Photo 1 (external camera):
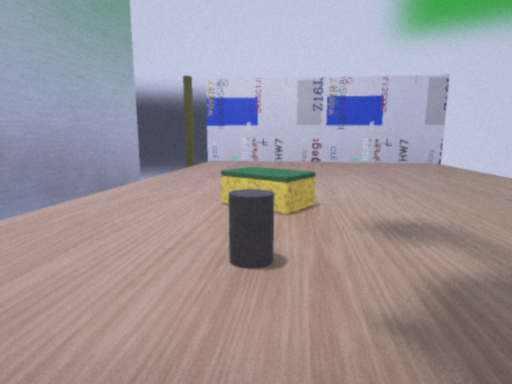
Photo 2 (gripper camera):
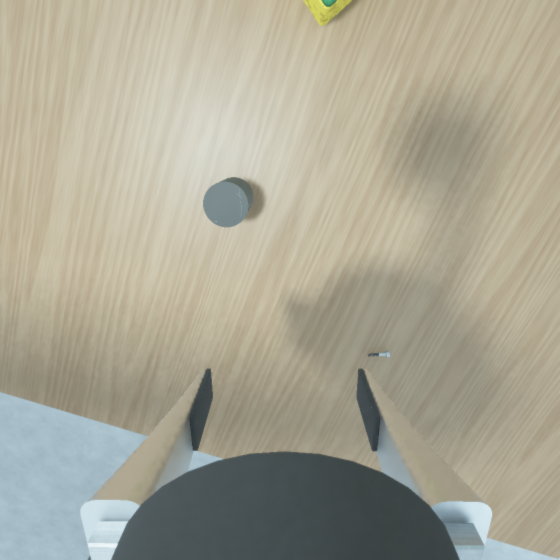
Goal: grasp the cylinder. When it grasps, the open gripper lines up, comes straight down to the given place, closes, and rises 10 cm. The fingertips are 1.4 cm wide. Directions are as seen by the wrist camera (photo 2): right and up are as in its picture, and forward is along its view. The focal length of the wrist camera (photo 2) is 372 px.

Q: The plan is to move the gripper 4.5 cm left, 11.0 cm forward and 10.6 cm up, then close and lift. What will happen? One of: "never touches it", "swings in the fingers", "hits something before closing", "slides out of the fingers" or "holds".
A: holds

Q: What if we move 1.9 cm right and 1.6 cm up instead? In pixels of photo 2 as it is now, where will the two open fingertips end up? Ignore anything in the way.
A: (258, 344) and (403, 344)

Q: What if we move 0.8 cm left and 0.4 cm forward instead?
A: (194, 380) and (335, 380)

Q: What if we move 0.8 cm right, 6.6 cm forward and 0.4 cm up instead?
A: (245, 345) and (347, 345)

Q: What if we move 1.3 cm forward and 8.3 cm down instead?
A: (217, 558) and (351, 559)

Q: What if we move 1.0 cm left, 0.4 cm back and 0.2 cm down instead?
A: (186, 389) and (335, 389)

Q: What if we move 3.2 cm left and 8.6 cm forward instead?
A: (186, 346) and (279, 346)

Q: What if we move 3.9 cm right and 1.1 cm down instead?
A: (306, 410) and (451, 410)
